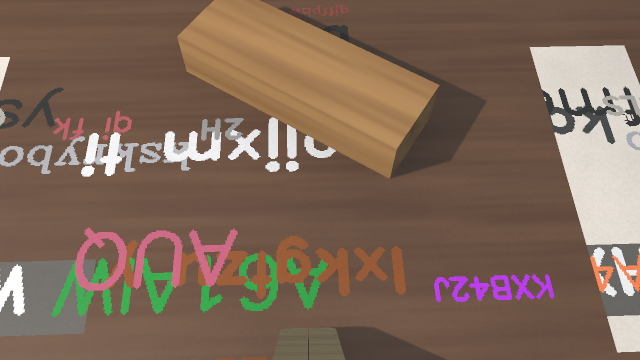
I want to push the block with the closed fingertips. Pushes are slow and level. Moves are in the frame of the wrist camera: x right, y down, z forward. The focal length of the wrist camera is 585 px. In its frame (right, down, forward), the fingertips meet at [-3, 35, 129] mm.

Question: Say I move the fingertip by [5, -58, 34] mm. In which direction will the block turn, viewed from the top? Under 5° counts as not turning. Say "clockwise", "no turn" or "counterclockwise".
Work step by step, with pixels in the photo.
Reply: The push goes from [308, 339] to [330, 96].
In the photo, it goes mostly up.
The center of mass is at [305, 77]. Projected to the push's height, it's at [305, 84].
The push's line passes right of the center of mass.
Pushing up, right of the center of mass, turns it counterclockwise.
Answer: counterclockwise
